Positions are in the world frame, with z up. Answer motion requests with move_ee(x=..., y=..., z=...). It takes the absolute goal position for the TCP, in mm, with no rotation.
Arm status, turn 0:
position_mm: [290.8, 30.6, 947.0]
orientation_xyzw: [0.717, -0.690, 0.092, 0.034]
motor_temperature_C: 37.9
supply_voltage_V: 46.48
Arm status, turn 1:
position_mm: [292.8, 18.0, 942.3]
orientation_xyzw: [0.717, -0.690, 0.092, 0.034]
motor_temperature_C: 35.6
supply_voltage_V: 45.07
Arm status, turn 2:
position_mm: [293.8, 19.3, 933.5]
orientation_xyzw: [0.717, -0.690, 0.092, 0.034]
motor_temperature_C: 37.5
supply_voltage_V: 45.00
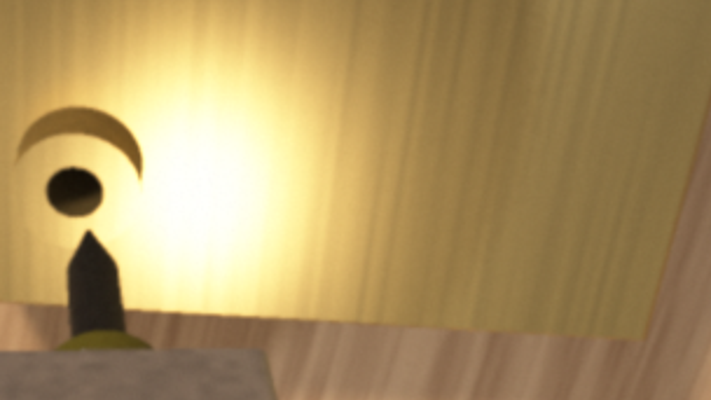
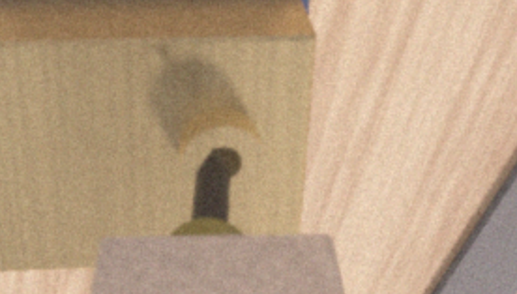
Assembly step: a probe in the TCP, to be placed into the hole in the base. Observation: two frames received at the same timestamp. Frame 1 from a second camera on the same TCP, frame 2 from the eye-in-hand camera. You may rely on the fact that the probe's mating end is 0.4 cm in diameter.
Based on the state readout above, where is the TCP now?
[293.8, 19.3, 933.5]
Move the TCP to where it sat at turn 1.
move_ee(x=292.8, y=18.0, z=942.3)
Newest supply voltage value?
45.00 V
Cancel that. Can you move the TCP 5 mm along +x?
move_ee(x=298.8, y=19.3, z=933.5)
